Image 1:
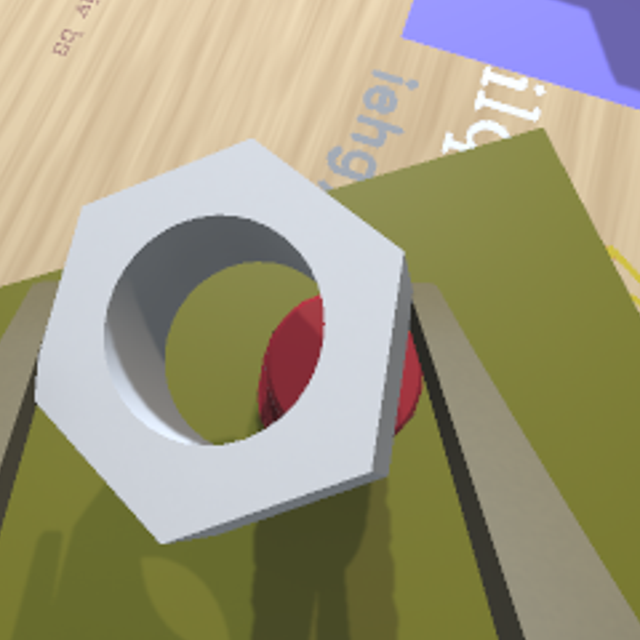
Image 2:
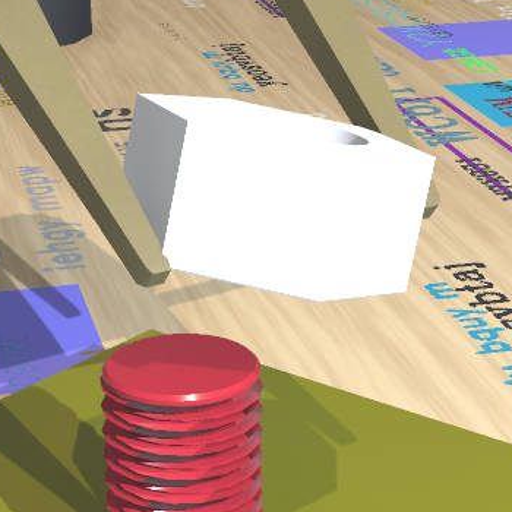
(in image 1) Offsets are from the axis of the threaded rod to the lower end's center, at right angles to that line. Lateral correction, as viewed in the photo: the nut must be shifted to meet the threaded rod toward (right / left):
Right
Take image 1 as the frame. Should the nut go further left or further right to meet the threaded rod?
right
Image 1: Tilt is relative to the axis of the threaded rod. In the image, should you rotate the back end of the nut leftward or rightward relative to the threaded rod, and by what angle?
Rightward, 15°
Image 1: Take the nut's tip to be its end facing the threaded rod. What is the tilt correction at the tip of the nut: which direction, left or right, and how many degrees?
Left, 15°
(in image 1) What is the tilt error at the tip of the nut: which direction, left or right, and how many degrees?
Right, 15°
